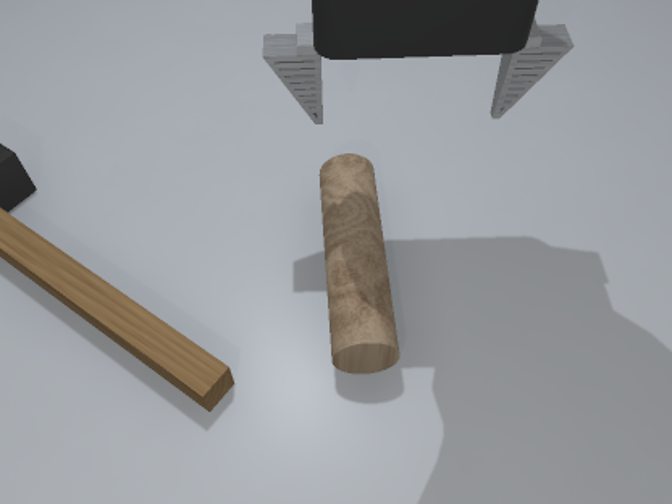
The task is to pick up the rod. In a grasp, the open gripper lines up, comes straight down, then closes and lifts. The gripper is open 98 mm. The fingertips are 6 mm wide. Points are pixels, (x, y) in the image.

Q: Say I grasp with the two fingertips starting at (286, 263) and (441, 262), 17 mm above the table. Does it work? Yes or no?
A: Yes
